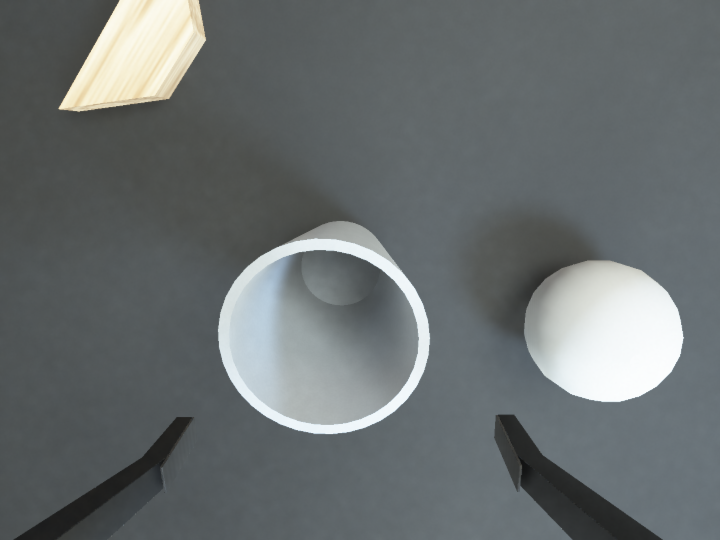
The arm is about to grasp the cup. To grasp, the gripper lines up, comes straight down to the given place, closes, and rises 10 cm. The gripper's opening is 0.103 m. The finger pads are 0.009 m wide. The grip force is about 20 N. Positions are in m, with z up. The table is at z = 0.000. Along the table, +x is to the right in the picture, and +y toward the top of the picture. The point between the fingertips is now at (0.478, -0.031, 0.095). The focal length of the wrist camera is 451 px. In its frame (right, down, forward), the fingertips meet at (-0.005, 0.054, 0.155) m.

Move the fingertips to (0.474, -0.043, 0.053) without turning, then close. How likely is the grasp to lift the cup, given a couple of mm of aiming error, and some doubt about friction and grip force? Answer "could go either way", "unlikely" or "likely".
unlikely

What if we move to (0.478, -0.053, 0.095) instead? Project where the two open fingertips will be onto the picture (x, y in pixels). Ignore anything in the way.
(201, 480) and (489, 478)

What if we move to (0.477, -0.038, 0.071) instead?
(218, 407) and (477, 405)

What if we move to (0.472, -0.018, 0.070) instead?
(202, 360) and (466, 357)

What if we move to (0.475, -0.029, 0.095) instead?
(189, 422) and (488, 420)

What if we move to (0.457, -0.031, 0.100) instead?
(129, 436) and (435, 434)

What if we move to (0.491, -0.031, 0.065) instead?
(254, 385) and (508, 382)

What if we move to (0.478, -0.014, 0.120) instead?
(157, 430) and (523, 428)
